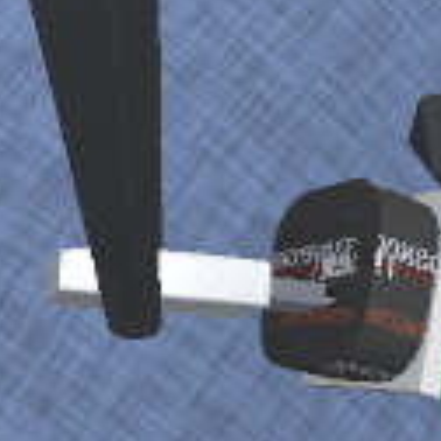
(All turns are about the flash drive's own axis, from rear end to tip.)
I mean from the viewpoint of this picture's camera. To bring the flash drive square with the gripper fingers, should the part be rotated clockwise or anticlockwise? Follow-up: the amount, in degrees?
anticlockwise, 24.7 degrees
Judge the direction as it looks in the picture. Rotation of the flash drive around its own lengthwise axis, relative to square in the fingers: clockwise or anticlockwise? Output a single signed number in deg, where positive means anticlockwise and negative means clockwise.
-24.7
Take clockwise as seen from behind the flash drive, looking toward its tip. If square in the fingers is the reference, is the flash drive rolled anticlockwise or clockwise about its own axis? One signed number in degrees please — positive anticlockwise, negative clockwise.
-24.7
